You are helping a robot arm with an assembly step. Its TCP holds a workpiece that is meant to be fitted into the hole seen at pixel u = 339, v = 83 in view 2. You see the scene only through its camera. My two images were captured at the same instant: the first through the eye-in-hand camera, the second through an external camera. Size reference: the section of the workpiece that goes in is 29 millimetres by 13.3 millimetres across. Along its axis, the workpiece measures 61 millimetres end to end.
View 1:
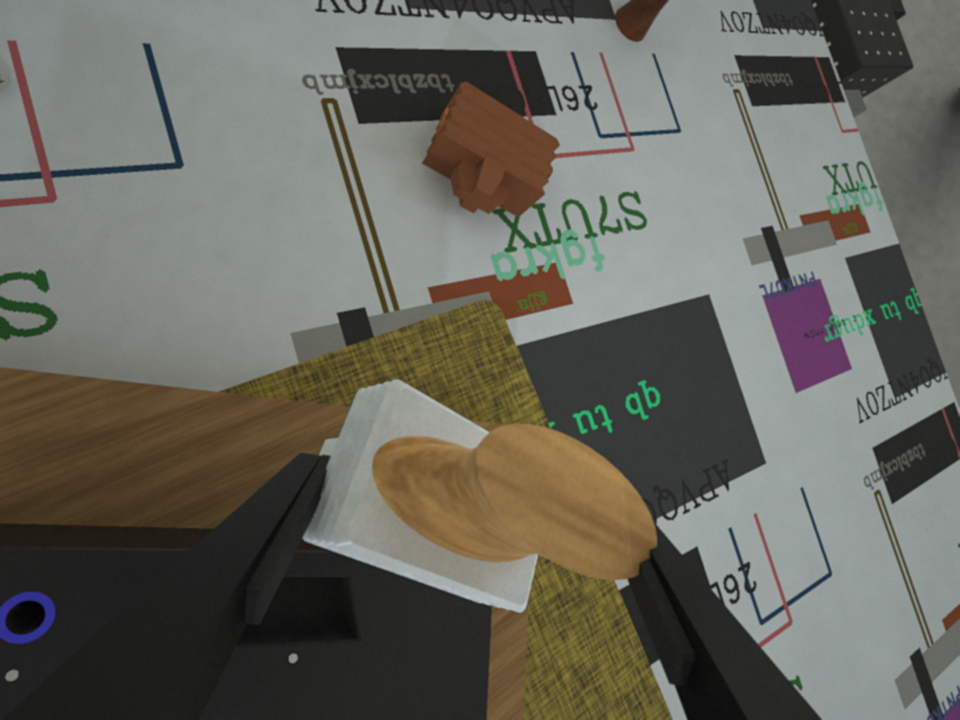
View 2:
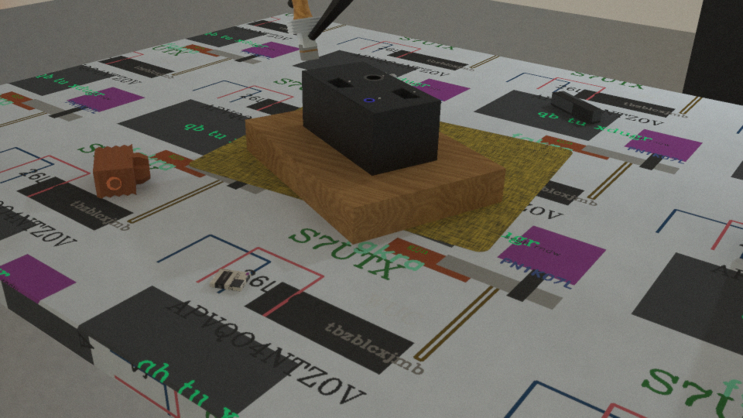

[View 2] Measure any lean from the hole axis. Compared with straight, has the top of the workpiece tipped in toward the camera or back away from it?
It has tipped 13.6 degrees back away from the camera.
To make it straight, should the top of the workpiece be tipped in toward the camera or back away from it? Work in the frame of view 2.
It should be tipped 13.6 degrees in toward the camera.
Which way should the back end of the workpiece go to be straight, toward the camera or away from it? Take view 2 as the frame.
Toward the camera, by 13.6°.
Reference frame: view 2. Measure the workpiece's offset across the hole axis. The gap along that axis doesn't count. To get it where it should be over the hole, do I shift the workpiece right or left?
right
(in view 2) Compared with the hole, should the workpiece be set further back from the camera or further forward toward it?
Further back
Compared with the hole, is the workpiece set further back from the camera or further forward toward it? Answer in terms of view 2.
Further forward
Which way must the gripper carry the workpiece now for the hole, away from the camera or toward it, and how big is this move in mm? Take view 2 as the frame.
Away from the camera, 6.9 mm.
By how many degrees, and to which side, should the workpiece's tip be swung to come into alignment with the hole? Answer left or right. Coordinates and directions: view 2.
8.7 degrees, left
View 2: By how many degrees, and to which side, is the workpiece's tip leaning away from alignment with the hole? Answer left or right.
8.7 degrees, right
